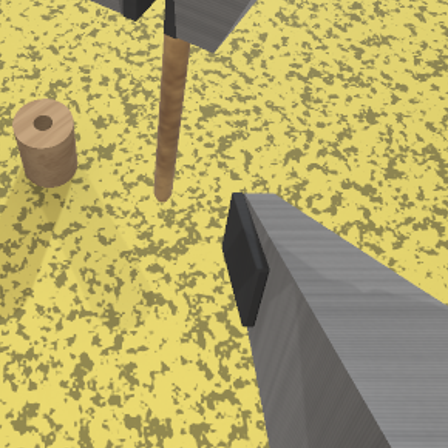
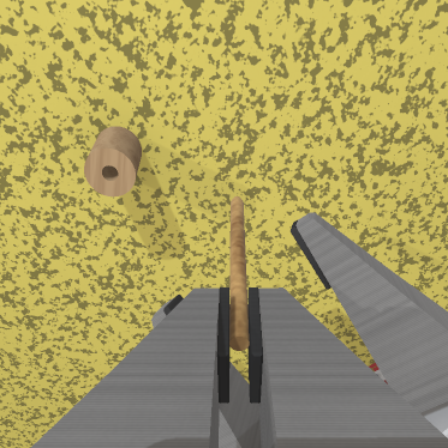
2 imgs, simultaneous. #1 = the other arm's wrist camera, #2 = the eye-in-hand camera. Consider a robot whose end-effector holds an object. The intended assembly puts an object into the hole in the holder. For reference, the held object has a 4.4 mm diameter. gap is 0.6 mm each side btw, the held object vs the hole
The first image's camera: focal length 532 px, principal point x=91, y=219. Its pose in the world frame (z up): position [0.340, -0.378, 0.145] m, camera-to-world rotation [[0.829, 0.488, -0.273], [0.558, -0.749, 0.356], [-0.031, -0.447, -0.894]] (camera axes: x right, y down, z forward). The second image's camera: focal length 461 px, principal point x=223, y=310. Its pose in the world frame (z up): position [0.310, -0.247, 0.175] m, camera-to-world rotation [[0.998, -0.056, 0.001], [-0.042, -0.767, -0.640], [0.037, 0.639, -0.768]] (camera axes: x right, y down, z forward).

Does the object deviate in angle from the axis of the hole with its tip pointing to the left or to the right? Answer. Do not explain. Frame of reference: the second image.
right
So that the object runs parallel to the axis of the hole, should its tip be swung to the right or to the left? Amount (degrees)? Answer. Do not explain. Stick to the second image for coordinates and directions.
3 deg left
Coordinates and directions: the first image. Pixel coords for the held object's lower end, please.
x=162, y=197
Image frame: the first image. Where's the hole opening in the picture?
x=42, y=122
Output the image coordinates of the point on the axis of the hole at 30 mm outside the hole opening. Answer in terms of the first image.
x=28, y=45
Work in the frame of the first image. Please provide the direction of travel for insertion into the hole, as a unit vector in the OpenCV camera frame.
[0.03, 0.45, 0.89]
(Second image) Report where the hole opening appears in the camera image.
x=110, y=173
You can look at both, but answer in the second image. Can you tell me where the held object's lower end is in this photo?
x=237, y=200
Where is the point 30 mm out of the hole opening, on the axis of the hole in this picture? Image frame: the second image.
x=94, y=215
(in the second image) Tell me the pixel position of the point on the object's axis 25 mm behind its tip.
x=237, y=237
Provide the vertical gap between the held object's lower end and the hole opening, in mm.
9.8
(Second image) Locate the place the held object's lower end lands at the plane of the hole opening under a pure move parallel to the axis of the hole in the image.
x=235, y=187
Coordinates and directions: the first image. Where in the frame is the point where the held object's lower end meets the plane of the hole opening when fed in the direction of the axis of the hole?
x=159, y=216
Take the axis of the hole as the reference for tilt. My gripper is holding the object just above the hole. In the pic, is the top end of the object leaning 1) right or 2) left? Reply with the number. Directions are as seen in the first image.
2
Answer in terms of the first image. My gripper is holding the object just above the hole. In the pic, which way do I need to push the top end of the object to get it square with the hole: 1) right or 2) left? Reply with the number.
1
